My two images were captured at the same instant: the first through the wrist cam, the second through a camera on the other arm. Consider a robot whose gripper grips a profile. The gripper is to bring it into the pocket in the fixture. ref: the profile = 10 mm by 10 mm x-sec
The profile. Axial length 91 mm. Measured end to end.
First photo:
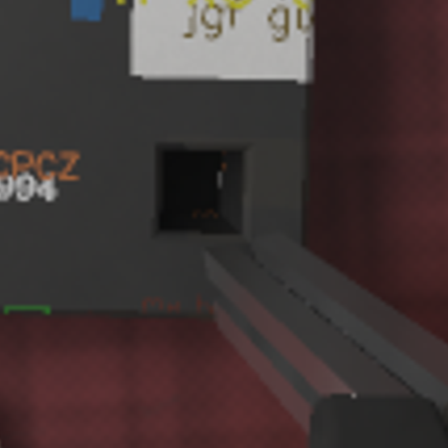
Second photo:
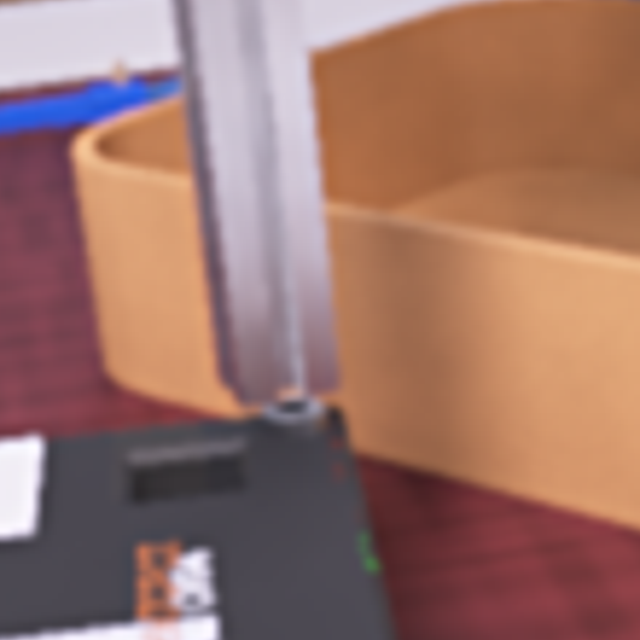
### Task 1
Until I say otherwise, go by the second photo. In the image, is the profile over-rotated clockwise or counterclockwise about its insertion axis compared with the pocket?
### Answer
counterclockwise
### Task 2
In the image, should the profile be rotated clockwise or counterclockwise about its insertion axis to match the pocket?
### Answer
clockwise
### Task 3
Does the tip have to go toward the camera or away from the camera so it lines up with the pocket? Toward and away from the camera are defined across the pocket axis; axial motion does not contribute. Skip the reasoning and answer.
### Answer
Toward
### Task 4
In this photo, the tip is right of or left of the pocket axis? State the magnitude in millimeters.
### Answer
Right, 10.0 mm
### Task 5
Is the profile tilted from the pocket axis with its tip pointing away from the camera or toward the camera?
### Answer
Toward
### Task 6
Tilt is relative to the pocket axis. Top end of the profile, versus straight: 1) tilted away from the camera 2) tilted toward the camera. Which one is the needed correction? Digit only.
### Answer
2
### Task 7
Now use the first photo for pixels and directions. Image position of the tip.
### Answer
(249, 279)
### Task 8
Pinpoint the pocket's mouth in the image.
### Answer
(203, 192)
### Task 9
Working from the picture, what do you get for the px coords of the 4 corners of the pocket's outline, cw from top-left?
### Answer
(162, 149), (246, 151), (243, 235), (160, 233)
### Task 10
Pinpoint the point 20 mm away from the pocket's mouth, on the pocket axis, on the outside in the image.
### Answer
(228, 216)
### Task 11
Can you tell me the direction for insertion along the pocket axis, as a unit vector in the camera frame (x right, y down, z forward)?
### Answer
[-0.02, -0.01, 1.00]
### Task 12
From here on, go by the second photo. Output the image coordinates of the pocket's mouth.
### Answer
(186, 471)
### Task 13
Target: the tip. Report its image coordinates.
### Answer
(278, 386)
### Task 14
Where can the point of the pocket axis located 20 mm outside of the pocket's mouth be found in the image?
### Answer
(160, 277)
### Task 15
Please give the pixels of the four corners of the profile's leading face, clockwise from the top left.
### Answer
(217, 381), (312, 363), (341, 391), (243, 410)
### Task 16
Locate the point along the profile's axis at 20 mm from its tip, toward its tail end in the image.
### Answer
(256, 189)
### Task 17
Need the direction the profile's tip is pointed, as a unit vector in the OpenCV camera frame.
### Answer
[0.09, 0.92, 0.38]
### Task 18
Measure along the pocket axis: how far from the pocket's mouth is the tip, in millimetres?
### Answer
5.6 mm
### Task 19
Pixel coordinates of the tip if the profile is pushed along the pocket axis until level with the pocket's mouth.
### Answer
(284, 438)
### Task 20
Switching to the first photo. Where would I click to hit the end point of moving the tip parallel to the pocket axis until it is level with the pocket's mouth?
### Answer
(241, 270)
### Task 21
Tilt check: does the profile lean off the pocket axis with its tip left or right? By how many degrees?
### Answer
Left, 3°
